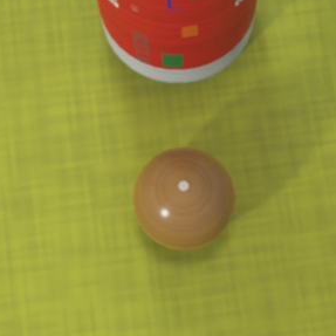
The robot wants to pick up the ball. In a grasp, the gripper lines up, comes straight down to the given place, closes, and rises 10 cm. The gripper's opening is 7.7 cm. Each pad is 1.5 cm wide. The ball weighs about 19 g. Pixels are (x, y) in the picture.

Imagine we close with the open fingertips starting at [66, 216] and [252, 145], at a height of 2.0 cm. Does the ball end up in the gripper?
Yes
